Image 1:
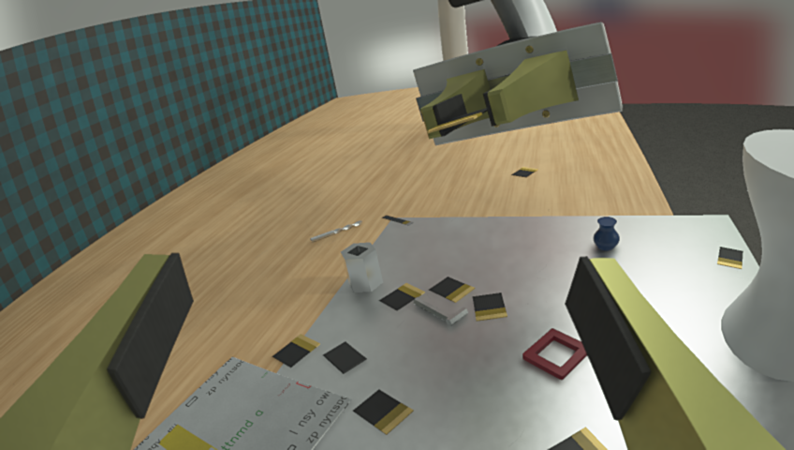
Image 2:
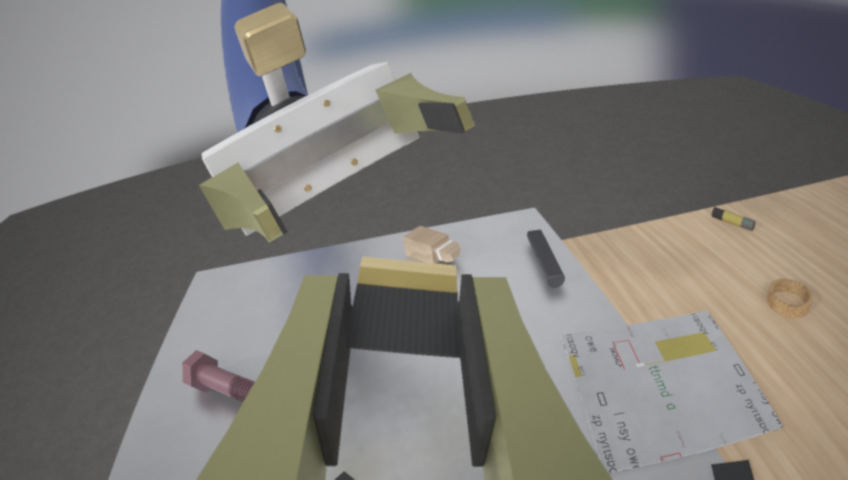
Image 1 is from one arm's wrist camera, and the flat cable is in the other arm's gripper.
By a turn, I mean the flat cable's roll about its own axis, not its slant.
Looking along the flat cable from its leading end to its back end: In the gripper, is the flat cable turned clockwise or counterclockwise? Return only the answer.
Counterclockwise

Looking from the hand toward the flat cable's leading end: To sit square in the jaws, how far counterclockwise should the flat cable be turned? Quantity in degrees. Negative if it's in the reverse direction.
4.6
